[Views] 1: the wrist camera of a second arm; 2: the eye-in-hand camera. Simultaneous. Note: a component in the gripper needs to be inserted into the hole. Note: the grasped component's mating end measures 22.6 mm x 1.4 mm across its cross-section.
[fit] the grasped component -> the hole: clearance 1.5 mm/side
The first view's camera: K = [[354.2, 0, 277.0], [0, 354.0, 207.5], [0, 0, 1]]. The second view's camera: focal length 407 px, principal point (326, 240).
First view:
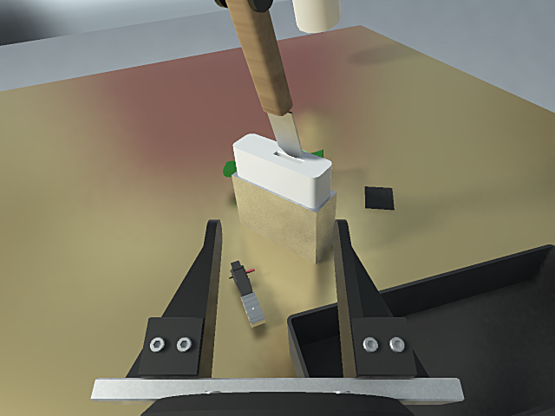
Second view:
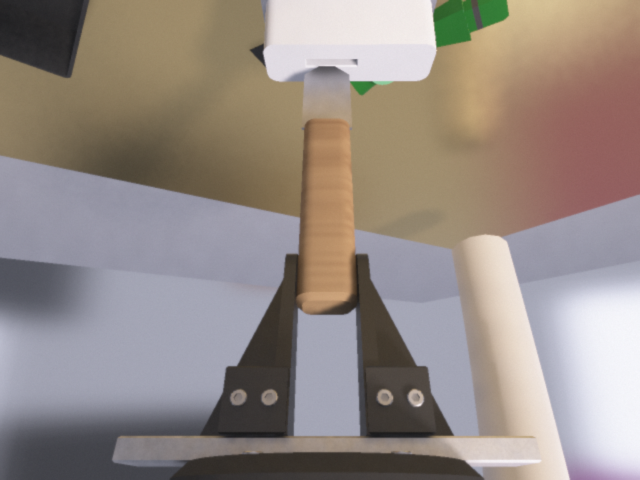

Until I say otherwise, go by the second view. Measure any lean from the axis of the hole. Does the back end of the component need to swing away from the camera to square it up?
Yes
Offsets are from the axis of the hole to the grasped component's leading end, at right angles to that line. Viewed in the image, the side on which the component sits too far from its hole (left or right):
Left
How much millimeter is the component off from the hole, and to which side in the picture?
2.3 mm to the left
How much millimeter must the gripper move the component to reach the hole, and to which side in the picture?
2.3 mm to the right
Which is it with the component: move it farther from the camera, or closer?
Move it closer to the camera, 2.2 mm.
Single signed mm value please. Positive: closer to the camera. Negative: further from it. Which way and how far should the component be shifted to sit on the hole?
2.2
